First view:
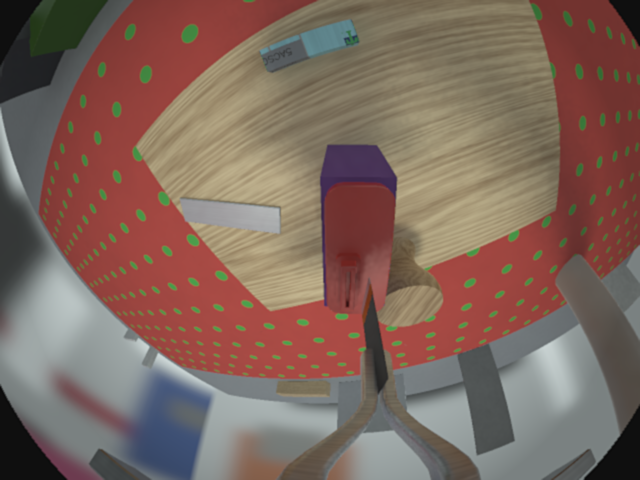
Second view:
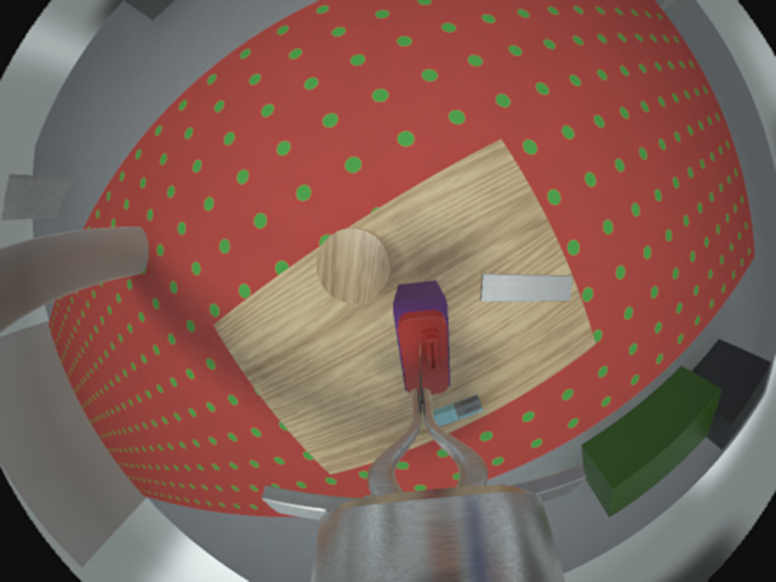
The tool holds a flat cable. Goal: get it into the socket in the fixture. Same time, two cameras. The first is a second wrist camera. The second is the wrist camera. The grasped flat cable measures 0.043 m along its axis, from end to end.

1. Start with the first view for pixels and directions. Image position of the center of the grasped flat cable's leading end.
(365, 294)

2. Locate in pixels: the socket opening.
(347, 290)

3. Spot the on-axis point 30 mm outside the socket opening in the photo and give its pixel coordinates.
(349, 349)

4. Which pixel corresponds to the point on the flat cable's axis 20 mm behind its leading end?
(371, 331)

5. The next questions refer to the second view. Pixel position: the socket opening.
(432, 356)

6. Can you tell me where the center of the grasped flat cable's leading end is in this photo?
(420, 356)

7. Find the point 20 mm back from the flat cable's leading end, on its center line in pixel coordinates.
(420, 379)

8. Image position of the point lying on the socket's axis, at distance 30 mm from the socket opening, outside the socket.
(438, 395)

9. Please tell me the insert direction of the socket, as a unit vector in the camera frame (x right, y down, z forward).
[0.03, -0.36, 0.93]

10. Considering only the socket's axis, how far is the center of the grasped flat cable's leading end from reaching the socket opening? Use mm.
0.6 mm

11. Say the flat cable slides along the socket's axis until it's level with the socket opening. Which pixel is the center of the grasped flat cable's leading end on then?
(420, 355)

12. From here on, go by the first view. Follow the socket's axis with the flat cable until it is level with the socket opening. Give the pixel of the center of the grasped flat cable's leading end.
(365, 293)

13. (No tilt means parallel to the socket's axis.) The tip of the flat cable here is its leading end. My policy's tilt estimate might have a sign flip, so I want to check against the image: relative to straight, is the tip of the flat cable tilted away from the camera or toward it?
The tip is tilted toward the camera.

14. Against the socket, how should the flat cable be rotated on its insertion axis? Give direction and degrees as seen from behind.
Anticlockwise 6°

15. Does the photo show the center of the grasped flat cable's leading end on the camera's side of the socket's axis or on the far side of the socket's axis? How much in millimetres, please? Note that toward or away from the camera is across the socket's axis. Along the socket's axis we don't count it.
2.1 mm to the far side

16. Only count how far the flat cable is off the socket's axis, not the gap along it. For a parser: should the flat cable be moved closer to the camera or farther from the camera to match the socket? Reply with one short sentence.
It should be moved closer to the camera.
